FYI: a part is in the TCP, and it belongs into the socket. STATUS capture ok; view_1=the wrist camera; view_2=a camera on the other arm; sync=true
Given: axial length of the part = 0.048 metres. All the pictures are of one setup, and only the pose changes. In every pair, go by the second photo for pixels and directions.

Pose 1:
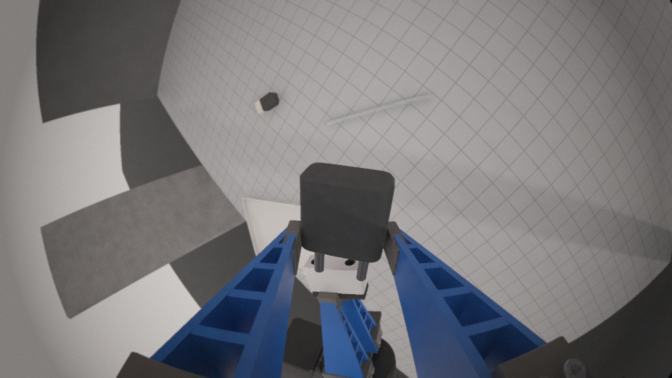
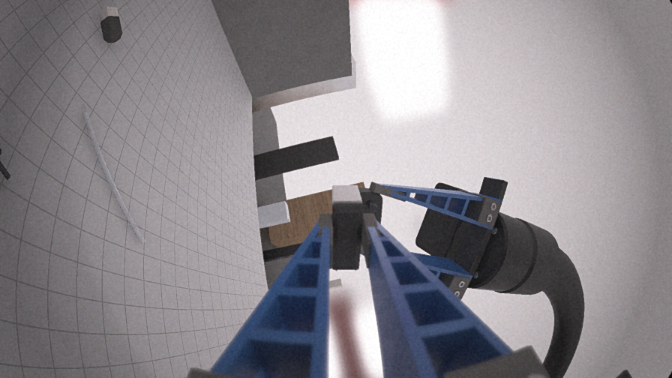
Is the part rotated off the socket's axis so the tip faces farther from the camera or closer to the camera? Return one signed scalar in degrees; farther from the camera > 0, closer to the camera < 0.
-16

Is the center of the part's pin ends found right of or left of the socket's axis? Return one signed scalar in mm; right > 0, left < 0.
12.4

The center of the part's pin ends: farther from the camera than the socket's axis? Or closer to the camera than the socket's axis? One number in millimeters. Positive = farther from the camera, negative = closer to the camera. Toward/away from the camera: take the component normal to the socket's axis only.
12.8

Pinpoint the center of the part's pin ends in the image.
(372, 226)

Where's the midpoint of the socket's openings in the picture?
(344, 215)

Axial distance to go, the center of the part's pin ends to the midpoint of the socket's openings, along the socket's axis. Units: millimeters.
5.4 mm

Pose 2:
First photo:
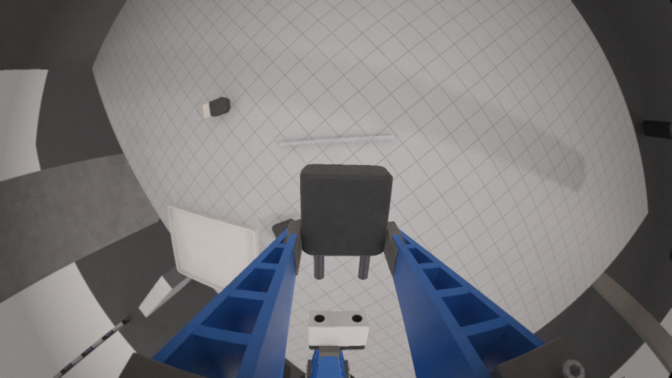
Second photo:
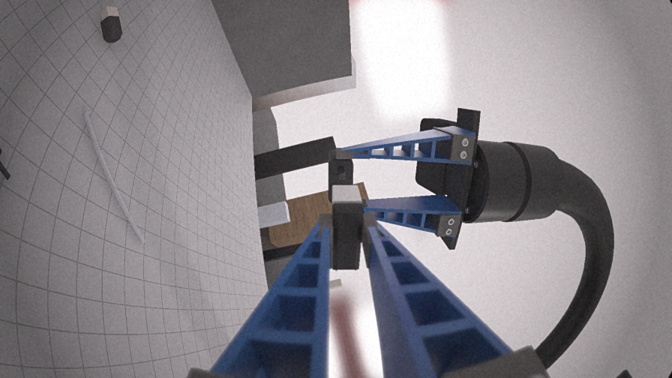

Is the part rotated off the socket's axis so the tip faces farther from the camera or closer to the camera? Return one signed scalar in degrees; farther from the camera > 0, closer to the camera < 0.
0

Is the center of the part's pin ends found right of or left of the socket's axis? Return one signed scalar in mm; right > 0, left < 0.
0.0

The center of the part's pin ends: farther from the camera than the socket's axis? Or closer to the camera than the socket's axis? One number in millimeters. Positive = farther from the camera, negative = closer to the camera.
0.0

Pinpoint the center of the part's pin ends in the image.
(341, 192)

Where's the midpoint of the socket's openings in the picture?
(344, 215)

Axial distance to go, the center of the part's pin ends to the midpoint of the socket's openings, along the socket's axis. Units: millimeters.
28.3 mm

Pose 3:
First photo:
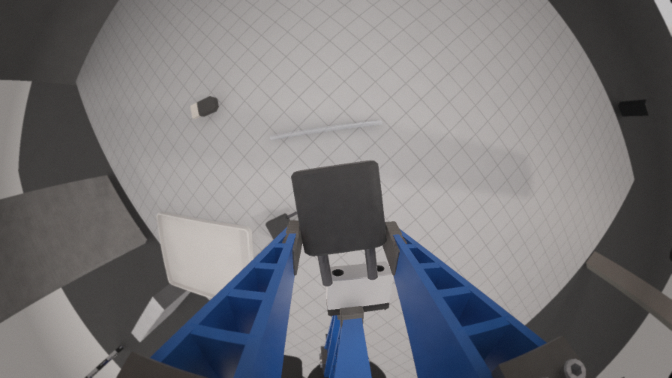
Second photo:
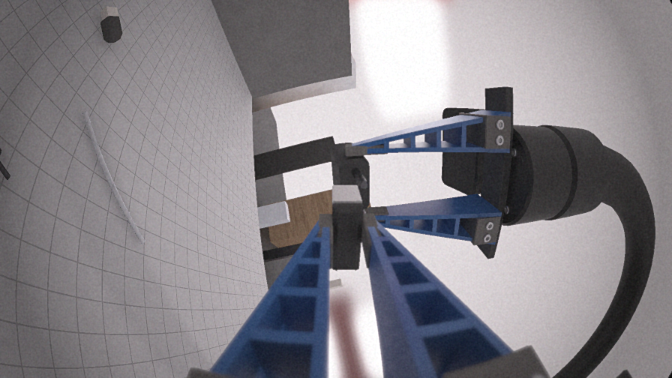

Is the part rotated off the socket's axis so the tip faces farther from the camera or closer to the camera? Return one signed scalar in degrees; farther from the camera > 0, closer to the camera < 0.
8

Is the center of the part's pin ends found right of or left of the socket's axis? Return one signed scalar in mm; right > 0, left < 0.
10.4

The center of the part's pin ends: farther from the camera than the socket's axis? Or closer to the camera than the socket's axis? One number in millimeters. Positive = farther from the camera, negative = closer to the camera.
-3.2

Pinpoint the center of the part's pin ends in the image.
(364, 203)

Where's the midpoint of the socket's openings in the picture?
(344, 215)

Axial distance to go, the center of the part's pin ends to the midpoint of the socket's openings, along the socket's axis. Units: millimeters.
1.6 mm
